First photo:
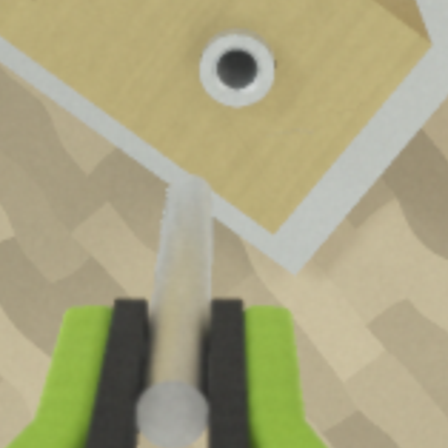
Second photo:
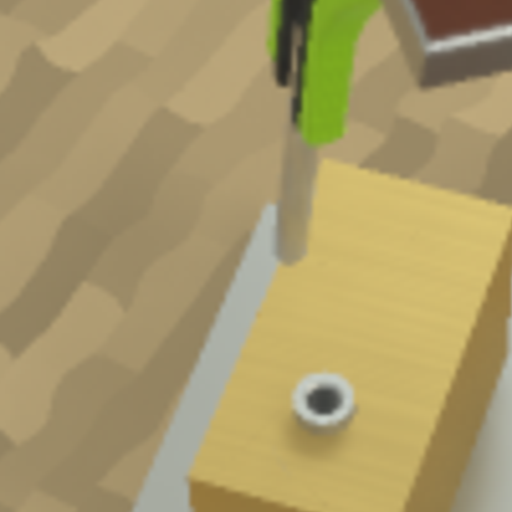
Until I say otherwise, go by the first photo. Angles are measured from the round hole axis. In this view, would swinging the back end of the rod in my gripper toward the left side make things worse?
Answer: No
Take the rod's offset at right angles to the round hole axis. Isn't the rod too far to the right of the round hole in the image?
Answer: No
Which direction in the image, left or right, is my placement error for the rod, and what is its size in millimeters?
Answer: Left, 2.9 mm
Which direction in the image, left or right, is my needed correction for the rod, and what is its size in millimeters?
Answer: Right, 2.9 mm
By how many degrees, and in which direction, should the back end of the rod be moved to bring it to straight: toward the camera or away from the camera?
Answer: 5°, away from the camera
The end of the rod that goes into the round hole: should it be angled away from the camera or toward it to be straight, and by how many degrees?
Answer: Toward the camera, 5°
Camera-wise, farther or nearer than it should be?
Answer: Farther
